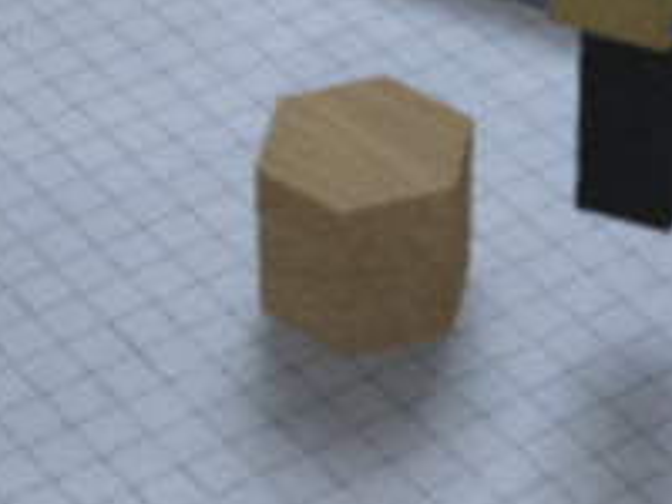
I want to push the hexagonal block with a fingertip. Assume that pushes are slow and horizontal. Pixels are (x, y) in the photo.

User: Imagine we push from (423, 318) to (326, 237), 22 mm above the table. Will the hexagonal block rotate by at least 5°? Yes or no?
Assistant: Yes
